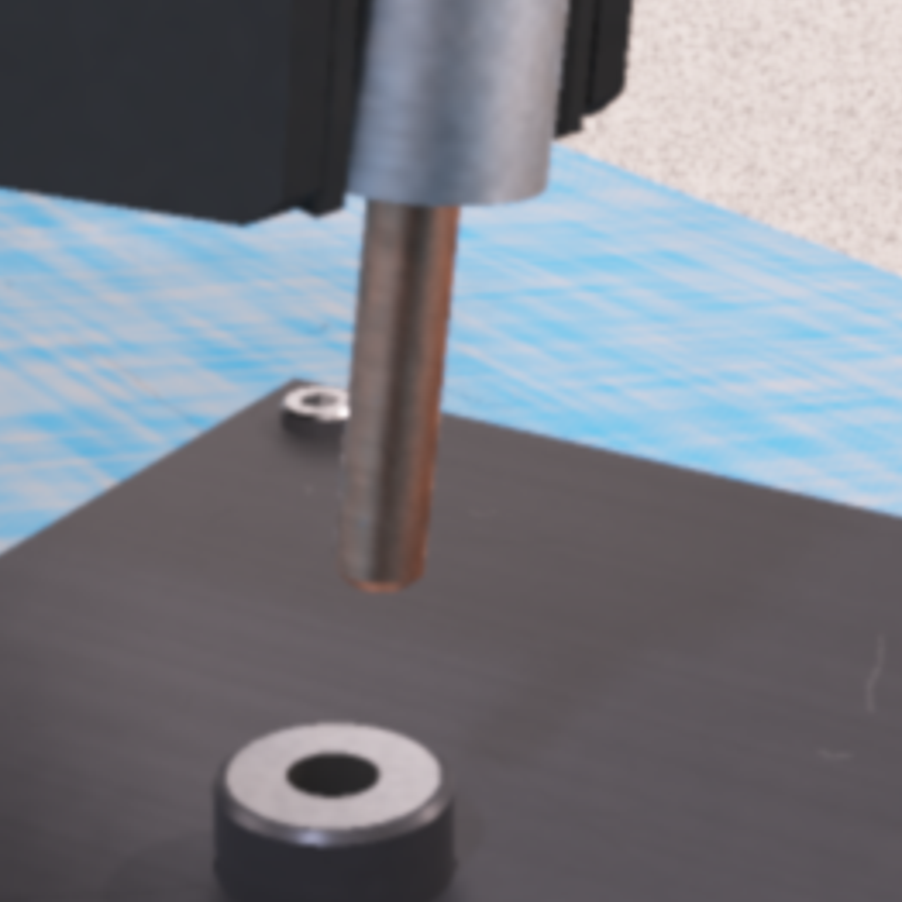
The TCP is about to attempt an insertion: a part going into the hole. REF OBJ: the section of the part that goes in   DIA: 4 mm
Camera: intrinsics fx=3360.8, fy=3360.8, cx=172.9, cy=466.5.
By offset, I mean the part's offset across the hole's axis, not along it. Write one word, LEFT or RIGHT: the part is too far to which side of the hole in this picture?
RIGHT

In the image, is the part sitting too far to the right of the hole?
Yes

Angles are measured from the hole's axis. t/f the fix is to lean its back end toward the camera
true

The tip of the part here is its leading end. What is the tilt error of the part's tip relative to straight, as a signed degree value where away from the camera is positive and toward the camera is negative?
-5°

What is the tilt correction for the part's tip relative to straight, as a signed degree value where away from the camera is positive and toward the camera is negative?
+5°

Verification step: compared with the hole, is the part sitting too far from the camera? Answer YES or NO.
NO

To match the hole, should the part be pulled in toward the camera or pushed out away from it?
Pushed out

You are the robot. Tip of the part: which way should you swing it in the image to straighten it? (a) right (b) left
a

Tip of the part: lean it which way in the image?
Right

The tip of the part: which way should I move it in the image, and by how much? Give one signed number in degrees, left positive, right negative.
-6°
